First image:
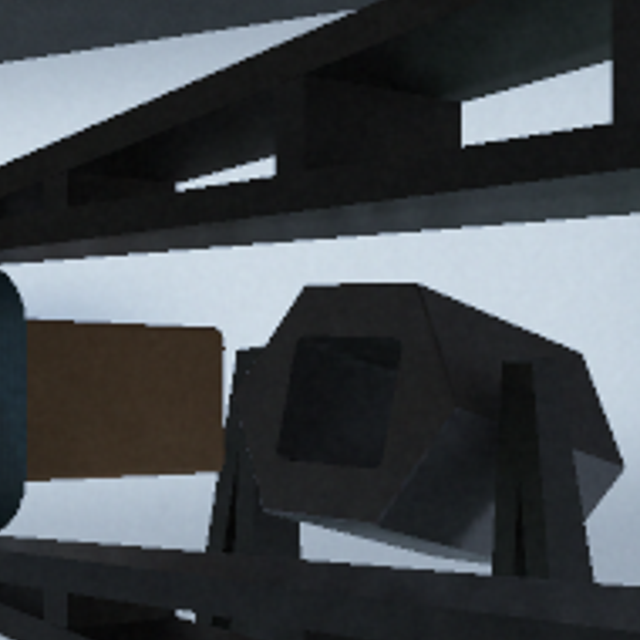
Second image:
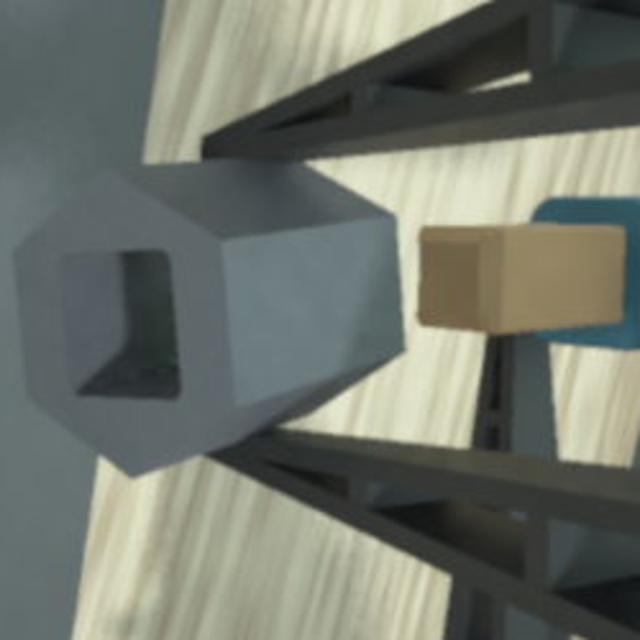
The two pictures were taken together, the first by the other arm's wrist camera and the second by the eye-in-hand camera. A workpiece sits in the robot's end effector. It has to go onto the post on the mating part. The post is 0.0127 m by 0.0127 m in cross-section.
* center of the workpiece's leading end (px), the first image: x=337, y=400
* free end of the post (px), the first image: x=179, y=400
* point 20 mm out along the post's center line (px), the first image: x=308, y=400
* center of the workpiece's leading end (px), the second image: x=302, y=285
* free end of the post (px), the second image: x=449, y=278
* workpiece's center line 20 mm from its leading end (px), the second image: x=189, y=309
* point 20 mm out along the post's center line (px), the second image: x=335, y=284
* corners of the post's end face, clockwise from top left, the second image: x=415, y=233, x=486, y=236, x=483, y=325, x=413, y=319
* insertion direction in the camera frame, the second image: [0.75, -0.04, 0.66]
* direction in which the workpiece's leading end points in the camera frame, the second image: [0.59, -0.12, 0.80]
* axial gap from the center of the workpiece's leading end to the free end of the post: 25.1 mm
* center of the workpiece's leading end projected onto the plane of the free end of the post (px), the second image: x=448, y=278
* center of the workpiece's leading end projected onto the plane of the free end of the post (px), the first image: x=179, y=400

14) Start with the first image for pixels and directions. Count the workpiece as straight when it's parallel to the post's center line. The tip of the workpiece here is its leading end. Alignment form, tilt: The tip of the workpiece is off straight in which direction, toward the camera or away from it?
The tip is off straight by 4.1° away from the camera.

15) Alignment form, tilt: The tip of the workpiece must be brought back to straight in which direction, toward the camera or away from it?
The tip must be brought back 4.1° toward the camera.

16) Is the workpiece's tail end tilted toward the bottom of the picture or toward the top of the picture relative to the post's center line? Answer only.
down

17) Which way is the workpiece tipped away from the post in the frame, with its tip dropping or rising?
rising

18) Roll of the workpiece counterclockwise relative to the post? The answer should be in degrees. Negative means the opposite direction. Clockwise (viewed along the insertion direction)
+3.4
